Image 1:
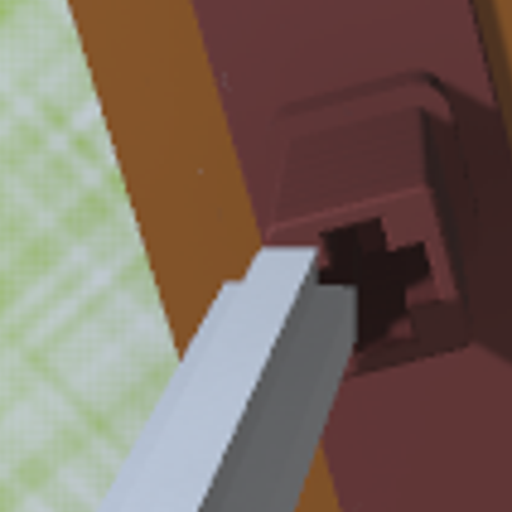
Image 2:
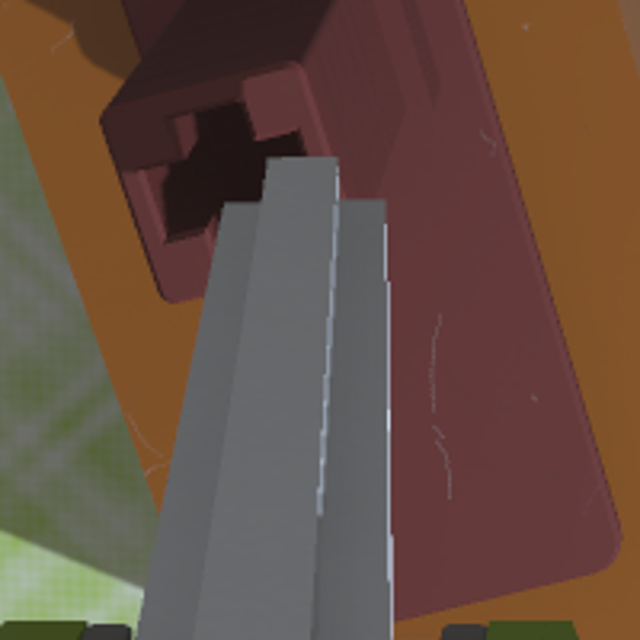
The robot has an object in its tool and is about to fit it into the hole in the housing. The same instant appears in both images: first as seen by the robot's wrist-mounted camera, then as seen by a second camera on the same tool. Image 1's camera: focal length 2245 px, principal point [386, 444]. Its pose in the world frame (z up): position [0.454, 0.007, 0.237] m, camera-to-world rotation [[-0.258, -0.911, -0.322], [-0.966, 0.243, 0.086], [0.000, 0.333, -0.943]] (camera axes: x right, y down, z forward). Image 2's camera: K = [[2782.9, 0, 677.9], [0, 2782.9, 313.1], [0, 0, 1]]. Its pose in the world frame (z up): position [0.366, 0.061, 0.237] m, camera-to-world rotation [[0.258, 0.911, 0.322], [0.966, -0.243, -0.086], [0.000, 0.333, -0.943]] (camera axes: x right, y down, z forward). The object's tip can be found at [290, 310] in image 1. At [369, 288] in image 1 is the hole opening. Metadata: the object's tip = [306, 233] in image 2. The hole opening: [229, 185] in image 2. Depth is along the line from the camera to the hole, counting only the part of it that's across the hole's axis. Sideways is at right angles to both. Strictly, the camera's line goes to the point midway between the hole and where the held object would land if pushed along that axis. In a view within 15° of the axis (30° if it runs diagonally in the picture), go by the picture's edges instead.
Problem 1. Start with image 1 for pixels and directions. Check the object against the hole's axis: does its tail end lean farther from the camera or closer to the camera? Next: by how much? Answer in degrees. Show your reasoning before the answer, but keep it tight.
If it were straight, the object would be seen about 16° from end-on
It's seen about 20° from end-on
Its tail end leans 20 - 16 = 4° farther from the camera, so its tip points closer to the camera
So: 4° farther
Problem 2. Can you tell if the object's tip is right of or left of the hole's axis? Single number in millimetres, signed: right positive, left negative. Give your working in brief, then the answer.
Tip at [290, 310], hole at [369, 288]
Gap along the axis ≈ 8.2 mm
Pushed straight in, it lands at [294, 281]
Its miss has a component of 75.6 px left
Scale that way ≈ 12.73 px/mm
Offset = 75.6 / 12.73 = 5.9 mm
So: -5.9
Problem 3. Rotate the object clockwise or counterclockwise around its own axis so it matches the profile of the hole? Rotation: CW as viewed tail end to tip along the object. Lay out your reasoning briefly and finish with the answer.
Across its tip, its midline runs from [226, 308] to [355, 312]
Matched to the hole, that would run from [228, 324] to [352, 296]
So it's rolled about 15° clockwise
So: Counterclockwise
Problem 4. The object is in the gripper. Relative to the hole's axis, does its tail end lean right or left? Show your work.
Tip at [290, 310]
30 mm back along its center line: [222, 460]
If it were straight, that would be at [271, 443]
The difference has a component of 47.4 px left
At about 16.0 px/mm, that's 47.4 / 16.0 = 3.0 mm
Its tail end leans asin(3.0 / 30) = 6° that way, so its tip points right
So: Left
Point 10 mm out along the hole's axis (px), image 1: [369, 324]
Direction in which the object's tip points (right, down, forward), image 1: [0.10, -0.37, 0.92]
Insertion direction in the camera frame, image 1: [0.00, -0.33, 0.94]
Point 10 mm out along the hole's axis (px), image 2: [204, 233]
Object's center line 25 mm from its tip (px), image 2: [294, 360]
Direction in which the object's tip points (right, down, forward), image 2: [-0.10, -0.29, 0.95]
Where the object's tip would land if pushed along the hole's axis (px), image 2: [322, 194]
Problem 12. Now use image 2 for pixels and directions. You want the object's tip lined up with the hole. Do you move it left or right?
Left
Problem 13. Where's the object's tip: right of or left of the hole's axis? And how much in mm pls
5.6 mm right
